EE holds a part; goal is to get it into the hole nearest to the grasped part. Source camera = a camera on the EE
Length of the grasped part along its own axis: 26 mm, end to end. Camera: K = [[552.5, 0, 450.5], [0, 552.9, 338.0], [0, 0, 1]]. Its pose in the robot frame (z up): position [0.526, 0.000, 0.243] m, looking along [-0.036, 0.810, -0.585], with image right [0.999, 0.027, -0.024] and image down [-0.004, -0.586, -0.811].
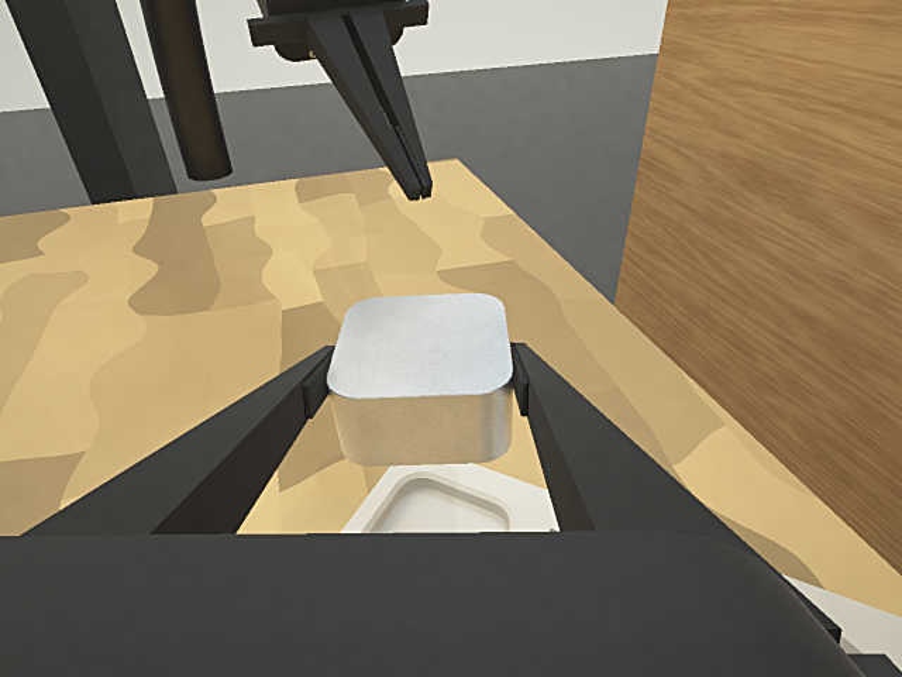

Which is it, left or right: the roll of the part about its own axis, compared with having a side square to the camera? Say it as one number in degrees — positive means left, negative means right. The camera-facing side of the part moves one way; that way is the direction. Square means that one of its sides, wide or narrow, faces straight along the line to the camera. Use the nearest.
+6

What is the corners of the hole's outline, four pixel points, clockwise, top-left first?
(411, 468), (518, 509), (466, 620), (344, 562)

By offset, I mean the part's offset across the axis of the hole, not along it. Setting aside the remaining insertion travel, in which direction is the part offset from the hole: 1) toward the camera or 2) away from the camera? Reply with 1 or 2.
1

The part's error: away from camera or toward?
Toward the camera.

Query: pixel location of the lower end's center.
(428, 405)

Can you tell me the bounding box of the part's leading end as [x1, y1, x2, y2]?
[336, 354, 515, 468]

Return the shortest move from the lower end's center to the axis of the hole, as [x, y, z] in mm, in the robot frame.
[-1.8, 8.5, 0.0]

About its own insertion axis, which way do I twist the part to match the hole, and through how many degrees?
Clockwise, through 26 degrees.

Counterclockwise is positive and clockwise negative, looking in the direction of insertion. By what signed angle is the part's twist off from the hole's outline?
+26°

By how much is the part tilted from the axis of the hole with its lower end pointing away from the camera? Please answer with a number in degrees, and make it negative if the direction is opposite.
-1

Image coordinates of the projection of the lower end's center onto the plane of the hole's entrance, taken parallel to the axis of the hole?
(438, 553)

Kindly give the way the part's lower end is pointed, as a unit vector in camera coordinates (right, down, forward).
[0.05, 0.82, 0.57]

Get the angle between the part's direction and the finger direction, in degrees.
69

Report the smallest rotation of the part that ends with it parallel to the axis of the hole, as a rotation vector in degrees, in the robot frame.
[1, 2, 0]

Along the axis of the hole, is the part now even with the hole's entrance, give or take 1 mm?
no

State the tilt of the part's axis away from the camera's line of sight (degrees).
48

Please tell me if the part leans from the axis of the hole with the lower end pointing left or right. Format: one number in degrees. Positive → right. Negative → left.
+2

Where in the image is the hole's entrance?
(435, 535)

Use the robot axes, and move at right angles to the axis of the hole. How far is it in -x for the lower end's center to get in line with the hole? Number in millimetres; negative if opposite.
+1.8

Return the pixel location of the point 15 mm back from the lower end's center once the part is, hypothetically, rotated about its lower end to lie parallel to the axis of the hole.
(426, 368)
